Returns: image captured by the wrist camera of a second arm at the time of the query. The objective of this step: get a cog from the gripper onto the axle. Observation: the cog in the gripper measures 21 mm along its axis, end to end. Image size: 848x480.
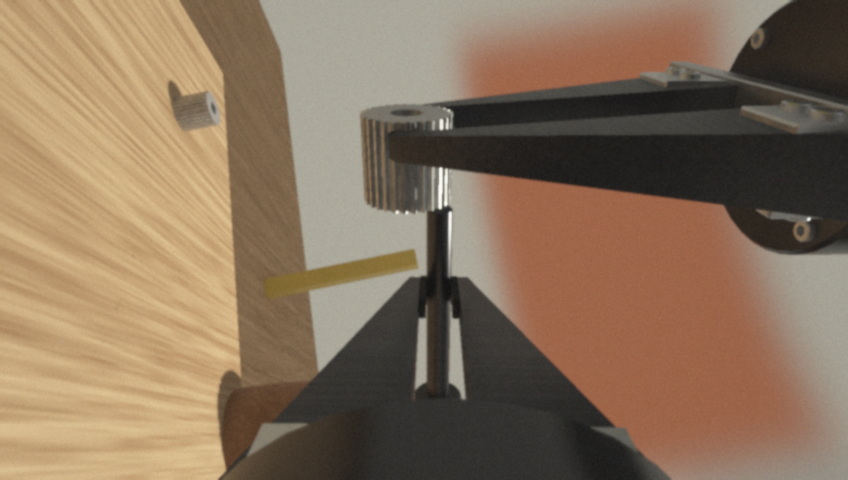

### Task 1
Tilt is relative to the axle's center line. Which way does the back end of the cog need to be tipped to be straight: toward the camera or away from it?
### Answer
The back end needs to be tipped away from the camera.

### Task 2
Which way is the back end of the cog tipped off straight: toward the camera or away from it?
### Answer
The back end is tipped toward the camera.

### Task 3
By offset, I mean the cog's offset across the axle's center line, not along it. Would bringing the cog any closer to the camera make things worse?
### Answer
Yes

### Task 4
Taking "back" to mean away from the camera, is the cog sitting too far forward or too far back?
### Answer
too far forward

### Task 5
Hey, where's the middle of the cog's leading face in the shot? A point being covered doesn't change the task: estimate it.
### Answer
[407, 197]

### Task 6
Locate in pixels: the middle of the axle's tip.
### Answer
[439, 205]

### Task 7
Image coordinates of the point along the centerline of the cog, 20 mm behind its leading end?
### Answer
[406, 117]

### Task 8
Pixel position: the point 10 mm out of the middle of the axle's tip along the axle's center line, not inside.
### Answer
[440, 167]

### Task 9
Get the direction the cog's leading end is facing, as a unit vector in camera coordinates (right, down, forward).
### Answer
[0.00, 0.90, 0.43]

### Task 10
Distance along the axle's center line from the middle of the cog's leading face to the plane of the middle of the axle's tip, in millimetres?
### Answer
3.2 mm

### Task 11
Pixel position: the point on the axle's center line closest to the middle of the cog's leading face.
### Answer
[439, 193]

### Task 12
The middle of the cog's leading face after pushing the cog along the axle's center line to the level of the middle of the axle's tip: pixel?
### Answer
[407, 209]
